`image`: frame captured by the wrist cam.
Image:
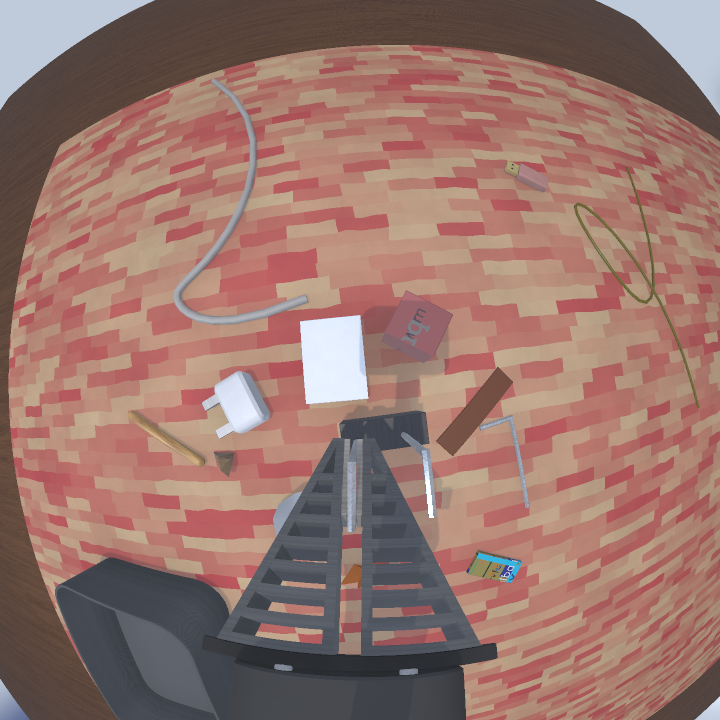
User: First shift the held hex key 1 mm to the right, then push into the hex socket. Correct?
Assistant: Not yet. Twist the held hex key 8° anticlockwise, as seen from its back end. Then make that move, and push it straight in.
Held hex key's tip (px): (356, 441)
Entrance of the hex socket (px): (357, 441)
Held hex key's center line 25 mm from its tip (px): (355, 447)
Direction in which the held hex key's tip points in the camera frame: [0.01, 0.13, 0.99]

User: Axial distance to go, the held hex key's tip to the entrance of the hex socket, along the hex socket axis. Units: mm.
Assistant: Can't tell exactly when looking along the axis: about 0 to 14 mm. A look from the side would settle it.
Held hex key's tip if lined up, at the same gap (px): (357, 441)
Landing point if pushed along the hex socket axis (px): (356, 441)
